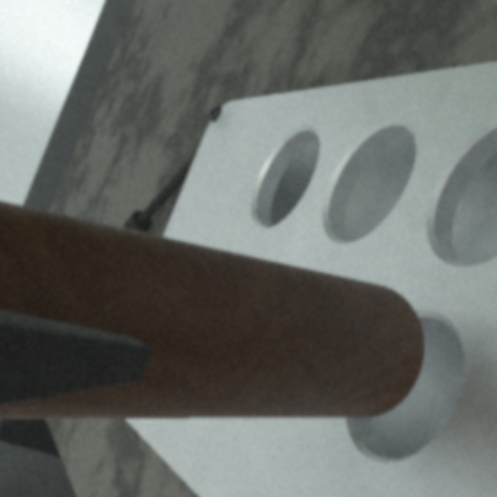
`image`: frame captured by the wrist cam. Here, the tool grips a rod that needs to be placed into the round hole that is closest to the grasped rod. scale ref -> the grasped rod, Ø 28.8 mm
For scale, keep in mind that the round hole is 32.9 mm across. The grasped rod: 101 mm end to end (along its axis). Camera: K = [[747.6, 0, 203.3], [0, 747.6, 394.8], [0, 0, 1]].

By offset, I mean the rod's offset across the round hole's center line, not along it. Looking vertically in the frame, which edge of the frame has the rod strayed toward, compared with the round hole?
The top edge
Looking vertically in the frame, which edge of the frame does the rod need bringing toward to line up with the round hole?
The bottom edge
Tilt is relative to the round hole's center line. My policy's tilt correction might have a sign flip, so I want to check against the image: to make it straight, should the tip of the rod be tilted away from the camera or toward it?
The tip should be tilted toward the camera.
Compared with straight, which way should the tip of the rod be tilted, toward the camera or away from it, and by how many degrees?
Toward the camera, 19°
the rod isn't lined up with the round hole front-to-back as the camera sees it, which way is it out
back, away from the camera
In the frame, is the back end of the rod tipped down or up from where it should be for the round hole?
down
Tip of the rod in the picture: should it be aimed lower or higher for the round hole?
lower
